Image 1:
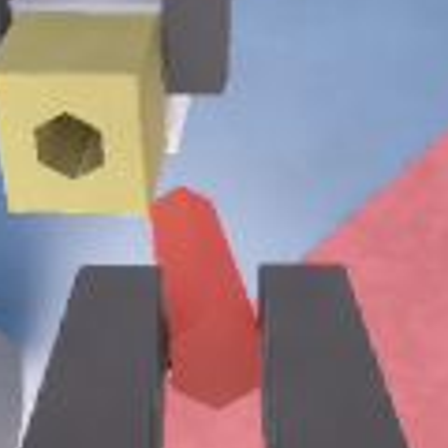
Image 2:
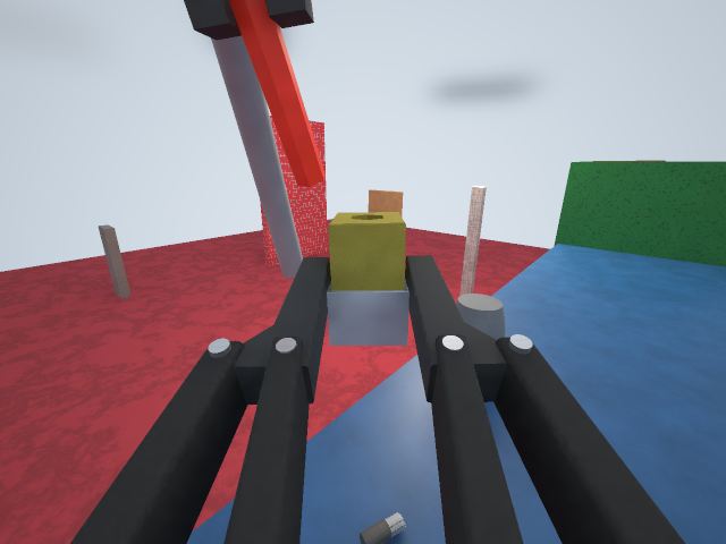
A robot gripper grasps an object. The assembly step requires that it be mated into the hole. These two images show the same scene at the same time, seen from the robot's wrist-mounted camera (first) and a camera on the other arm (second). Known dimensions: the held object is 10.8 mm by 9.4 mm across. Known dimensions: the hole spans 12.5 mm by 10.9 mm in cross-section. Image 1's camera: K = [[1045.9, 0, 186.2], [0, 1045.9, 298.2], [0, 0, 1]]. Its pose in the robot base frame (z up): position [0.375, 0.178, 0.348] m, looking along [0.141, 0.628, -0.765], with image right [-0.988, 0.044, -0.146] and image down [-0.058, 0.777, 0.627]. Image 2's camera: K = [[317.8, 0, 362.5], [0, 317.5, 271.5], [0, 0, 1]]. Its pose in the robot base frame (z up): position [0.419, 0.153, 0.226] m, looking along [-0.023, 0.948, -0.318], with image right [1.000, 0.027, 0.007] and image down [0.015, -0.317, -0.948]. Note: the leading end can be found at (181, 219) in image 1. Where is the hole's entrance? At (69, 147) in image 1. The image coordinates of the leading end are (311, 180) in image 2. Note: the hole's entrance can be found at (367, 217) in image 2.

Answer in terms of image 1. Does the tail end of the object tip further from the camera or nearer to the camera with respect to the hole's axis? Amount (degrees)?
nearer, 22 degrees

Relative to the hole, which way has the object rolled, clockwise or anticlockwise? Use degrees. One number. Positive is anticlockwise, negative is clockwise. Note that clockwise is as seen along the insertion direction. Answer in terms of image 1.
-1

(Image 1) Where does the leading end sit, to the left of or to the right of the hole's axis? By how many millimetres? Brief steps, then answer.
Leading end at (181, 219), hole at (69, 147)
Gap along the axis ≈ 12.2 mm
Pushed straight in, it lands at (191, 175)
Its miss has a component of 124.6 px to the right
Scale that way ≈ 6.35 px/mm
Offset = 124.6 / 6.35 = 19.6 mm
Answer: right, 19.6 mm

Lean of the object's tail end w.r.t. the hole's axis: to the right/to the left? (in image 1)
right
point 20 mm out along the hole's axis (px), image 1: (40, 219)
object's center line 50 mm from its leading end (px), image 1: (213, 346)
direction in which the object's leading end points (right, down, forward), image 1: [-0.07, -0.34, 0.94]
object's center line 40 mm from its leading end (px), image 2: (264, 42)
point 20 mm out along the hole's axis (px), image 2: (366, 155)
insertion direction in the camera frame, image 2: [0.02, 0.95, 0.31]
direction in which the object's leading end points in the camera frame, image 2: [0.22, 0.77, 0.59]
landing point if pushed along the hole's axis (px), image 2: (314, 215)

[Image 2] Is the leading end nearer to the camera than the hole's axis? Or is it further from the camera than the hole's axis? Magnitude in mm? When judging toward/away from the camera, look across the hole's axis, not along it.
further, 6.5 mm

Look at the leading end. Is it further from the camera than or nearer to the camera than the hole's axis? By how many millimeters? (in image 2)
further, 6.5 mm
